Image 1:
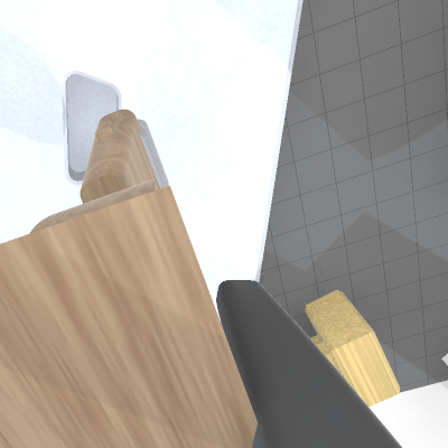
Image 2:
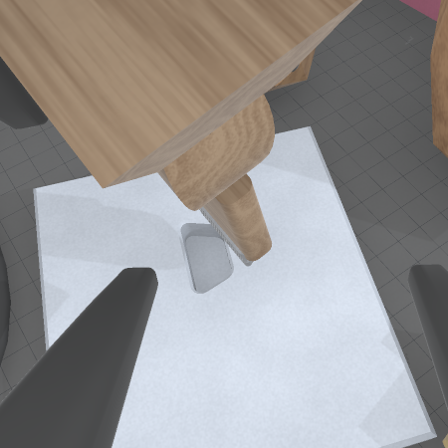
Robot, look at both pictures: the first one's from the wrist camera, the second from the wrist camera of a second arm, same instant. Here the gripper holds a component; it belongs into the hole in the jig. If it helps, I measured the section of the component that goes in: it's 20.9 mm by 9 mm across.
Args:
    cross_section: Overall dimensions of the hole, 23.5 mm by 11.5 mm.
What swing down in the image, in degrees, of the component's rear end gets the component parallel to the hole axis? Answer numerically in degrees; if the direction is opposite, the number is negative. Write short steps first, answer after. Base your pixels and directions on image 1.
Tip at (138, 156)
50 mm back along its center line: (117, 291)
If it were straight, that would be at (162, 253)
The difference has a component of 40.7 px down in the image
At about 6.55 px/mm, that's 40.7 / 6.55 = 6.2 mm
Its rear end leans asin(6.2 / 50) = 7° that way, so its tip points up in the image
So: -7
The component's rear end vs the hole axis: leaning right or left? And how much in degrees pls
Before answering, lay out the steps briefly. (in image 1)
Tip at (138, 156)
50 mm back along its center line: (117, 291)
If it were straight, that would be at (162, 253)
The difference has a component of 42.4 px left
At about 7.25 px/mm, that's 42.4 / 7.25 = 5.8 mm
Its rear end leans asin(5.8 / 50) = 7° that way, so its tip points right
So: Left, 7°
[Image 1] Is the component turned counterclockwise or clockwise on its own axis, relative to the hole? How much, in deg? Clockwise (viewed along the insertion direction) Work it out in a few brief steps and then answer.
Across its tip, its midline runs from (121, 162) to (155, 150)
Matched to the hole, that would run from (120, 156) to (156, 157)
So it's rolled about 22° counterclockwise
So: Counterclockwise, 22°
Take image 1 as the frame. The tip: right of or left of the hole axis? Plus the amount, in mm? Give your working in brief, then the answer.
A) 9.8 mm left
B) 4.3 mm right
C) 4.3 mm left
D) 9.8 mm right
Tip at (138, 156), hole at (92, 130)
Gap along the axis ≈ 11.1 mm
Pushed straight in, it lands at (135, 143)
Its miss has a component of 43.3 px right
Scale that way ≈ 4.41 px/mm
Offset = 43.3 / 4.41 = 9.8 mm
So: D
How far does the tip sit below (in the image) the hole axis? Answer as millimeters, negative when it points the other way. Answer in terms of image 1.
2.9
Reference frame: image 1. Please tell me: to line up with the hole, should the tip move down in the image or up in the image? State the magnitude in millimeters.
Up, 2.9 mm
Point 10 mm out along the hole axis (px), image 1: (92, 141)
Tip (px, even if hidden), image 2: (238, 232)
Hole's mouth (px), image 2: (206, 252)
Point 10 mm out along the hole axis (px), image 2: (200, 233)
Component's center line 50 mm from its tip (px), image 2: (181, 105)
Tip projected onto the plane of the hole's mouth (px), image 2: (241, 252)
